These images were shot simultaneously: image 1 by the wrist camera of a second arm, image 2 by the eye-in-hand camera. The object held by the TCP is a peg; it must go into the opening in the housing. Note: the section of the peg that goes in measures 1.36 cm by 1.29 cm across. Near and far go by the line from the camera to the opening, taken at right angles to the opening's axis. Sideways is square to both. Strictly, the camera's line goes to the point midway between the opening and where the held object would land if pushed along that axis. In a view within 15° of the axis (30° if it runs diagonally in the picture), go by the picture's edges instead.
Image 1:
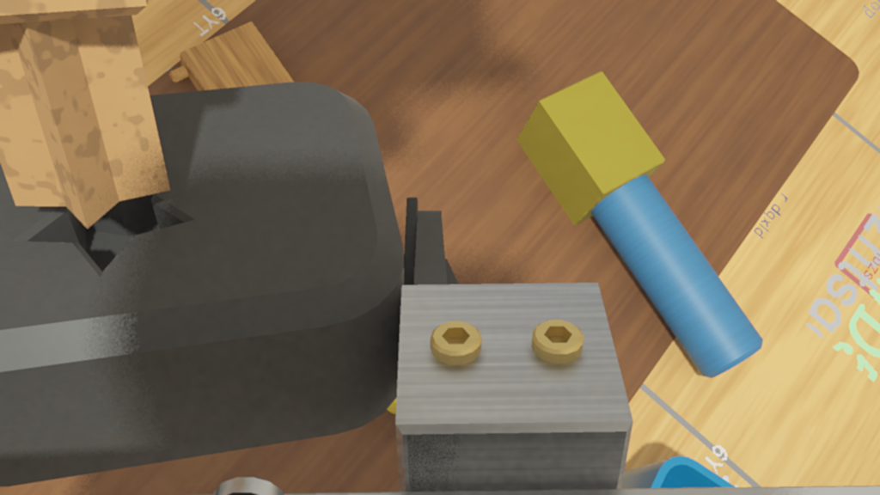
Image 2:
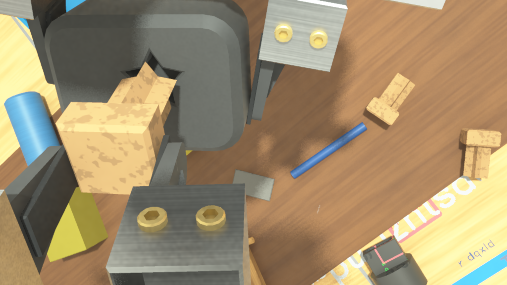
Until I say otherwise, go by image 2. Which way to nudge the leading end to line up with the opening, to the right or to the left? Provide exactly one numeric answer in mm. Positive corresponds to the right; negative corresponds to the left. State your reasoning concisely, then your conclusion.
Leading end at (150, 87), opening at (154, 81)
Gap along the axis ≈ 3.2 mm
Pushed straight in, it lands at (154, 82)
Its miss has a component of 0.5 px to the right
Scale that way ≈ 3.94 px/mm
Offset = 0.5 / 3.94 = 0.1 mm
=> -0.1
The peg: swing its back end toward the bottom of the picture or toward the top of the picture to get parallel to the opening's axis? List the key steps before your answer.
Leading end at (150, 87)
20 mm back along its center line: (124, 138)
If it were straight, that would be at (123, 126)
The difference has a component of 12.3 px toward the bottom of the picture
At about 4.23 px/mm, that's 12.3 / 4.23 = 2.9 mm
Its back end leans asin(2.9 / 20) = 8° that way, so its leading end points toward the top of the picture
=> Up
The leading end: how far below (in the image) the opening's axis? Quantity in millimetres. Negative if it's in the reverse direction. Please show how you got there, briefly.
Leading end at (150, 87), opening at (154, 81)
Gap along the axis ≈ 3.2 mm
Pushed straight in, it lands at (154, 82)
Its miss has a component of 0.6 px toward the bottom of the picture
Scale that way ≈ 3.76 px/mm
Offset = 0.6 / 3.76 = 0.2 mm
=> 0.2
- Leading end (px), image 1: (96, 185)
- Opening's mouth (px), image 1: (106, 211)
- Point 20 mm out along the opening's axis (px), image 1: (42, 27)
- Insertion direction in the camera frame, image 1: [-0.02, 0.70, 0.71]
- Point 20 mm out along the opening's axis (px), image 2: (127, 118)
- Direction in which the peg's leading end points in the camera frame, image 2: [0.12, -0.62, 0.77]
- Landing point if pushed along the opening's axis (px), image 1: (105, 210)
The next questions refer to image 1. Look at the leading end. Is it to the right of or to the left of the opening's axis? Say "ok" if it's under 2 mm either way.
ok
